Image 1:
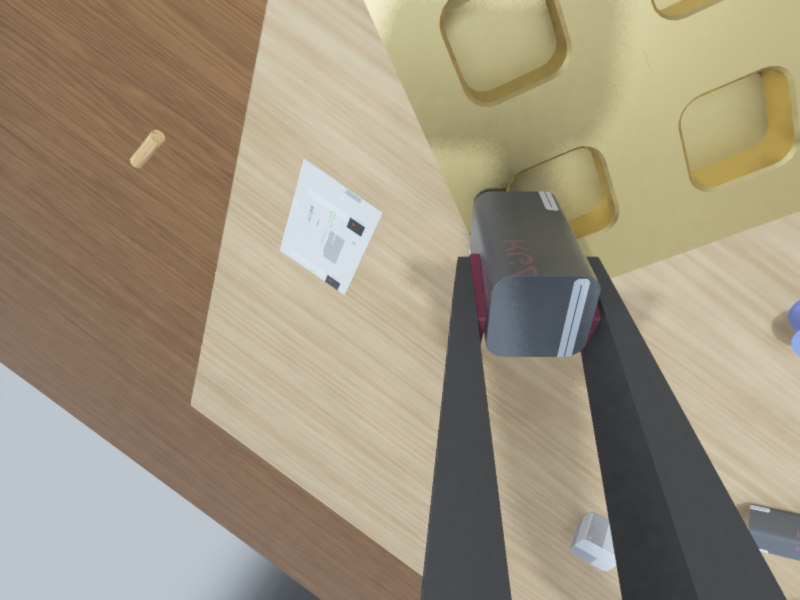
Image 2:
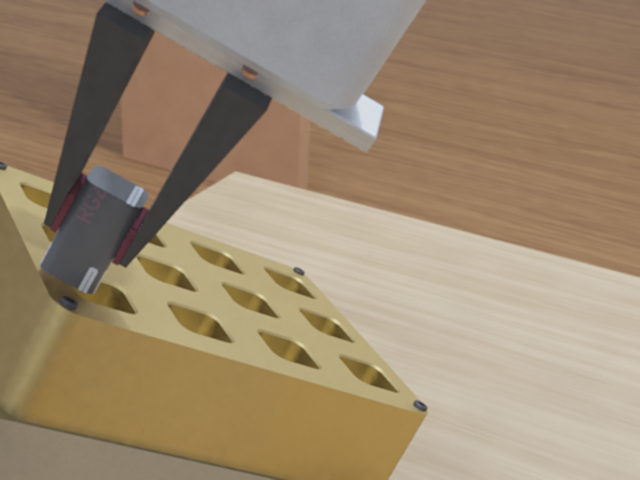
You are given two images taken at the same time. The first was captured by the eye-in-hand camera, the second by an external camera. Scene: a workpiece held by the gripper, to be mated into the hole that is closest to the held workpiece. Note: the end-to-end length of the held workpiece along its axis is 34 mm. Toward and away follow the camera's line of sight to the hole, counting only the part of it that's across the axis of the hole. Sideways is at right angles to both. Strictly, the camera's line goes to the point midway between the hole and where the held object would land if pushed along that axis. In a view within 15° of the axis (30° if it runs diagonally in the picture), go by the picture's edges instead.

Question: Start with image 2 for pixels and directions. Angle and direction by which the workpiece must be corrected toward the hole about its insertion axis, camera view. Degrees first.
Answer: 26° counterclockwise
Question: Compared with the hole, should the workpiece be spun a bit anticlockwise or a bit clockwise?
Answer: anticlockwise
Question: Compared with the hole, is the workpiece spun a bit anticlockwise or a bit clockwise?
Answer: clockwise
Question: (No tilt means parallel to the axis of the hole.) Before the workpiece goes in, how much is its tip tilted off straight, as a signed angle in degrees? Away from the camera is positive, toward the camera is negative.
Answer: +5°
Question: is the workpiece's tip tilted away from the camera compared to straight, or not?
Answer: yes
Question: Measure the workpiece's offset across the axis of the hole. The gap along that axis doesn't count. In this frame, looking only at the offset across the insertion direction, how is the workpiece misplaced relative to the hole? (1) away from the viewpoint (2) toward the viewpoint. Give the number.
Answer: 2
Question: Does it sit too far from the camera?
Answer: No.
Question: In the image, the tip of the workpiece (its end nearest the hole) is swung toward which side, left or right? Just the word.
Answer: left
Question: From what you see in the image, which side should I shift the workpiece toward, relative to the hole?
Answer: The right
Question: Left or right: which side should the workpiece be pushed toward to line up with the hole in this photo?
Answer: right
